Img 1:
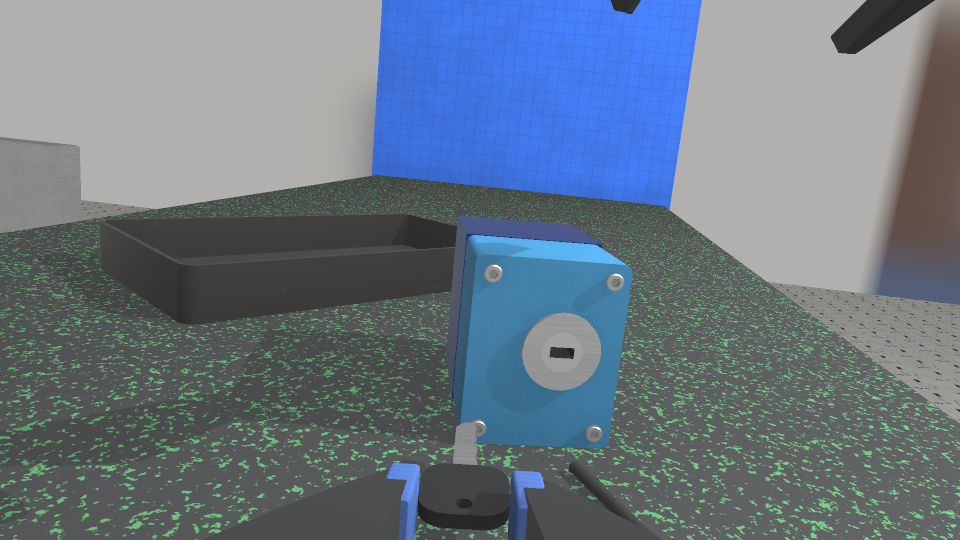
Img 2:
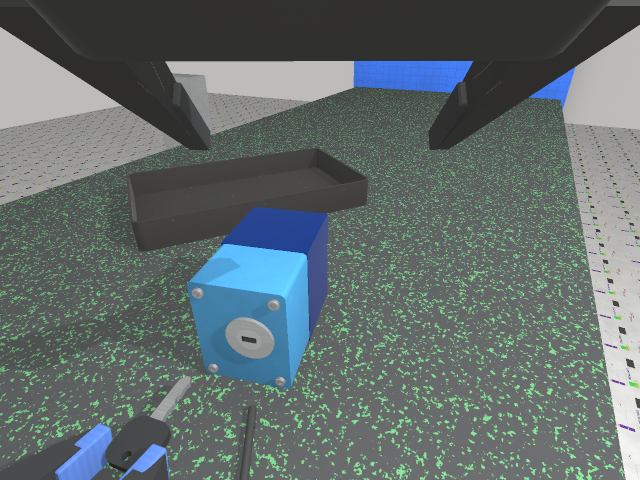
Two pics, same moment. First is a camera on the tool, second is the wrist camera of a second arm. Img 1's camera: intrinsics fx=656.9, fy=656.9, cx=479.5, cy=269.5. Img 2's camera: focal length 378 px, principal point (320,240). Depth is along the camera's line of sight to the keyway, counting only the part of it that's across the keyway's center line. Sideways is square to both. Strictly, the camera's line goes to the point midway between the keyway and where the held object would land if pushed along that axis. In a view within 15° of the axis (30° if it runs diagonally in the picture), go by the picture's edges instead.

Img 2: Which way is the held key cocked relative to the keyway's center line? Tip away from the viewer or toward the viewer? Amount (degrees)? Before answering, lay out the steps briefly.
Tip at (189,378)
30 mm back along its center line: (147,432)
If it were straight, that would be at (152,433)
The difference has a component of 2.7 px away from the viewer
At about 1.13 px/mm, that's 2.7 / 1.13 = 2.4 mm
Its rear end leans asin(2.4 / 30) = 5° that way, so its tip points toward the viewer
Answer: toward, 5 degrees
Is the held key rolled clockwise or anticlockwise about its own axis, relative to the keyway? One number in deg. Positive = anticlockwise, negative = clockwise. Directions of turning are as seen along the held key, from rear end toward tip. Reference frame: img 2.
+2
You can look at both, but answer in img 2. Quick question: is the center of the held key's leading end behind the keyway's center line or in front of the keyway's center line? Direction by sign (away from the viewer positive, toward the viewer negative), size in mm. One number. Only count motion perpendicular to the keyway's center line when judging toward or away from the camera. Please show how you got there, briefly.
Img 2: tip at (189,378), keyway at (249,339)
Img 1: tip at (468,426), keyway at (562,352)
Let g be the gap along the axis, d the offset away from img 2's camera, and s the offset to the right in img 2
s ≈ -14.9 mm
In img 2 it looks 29.5 mm out along the axis: 0.77 g + 0.64 d + 0.03 s = 29.5
In img 1 it looks -34.8 mm across the axis (right is positive): -0.92 d + 0.38 s = -34.8
Solving: g = 12.6 mm, d = 31.7 mm
Answer: +31.7
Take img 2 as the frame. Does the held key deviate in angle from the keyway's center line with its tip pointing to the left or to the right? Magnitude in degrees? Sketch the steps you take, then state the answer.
Tip at (189,378)
30 mm back along its center line: (147,432)
If it were straight, that would be at (152,433)
The difference has a component of 5.1 px to the left
At about 2.32 px/mm, that's 5.1 / 2.32 = 2.2 mm
Its rear end leans asin(2.2 / 30) = 4° that way, so its tip points to the right
Answer: right, 4 degrees
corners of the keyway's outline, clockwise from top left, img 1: (550,346), (574,348), (573,358), (549,357)
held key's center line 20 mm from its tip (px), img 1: (466,462)
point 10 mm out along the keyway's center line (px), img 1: (569,364)
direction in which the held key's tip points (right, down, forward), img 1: [0.01, -0.23, 0.97]
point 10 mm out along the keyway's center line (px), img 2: (240,355)
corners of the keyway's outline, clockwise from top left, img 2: (241,335), (256,338), (256,343), (242,341)
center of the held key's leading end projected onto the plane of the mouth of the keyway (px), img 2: (202,358)
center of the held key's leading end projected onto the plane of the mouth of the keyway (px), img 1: (465,408)
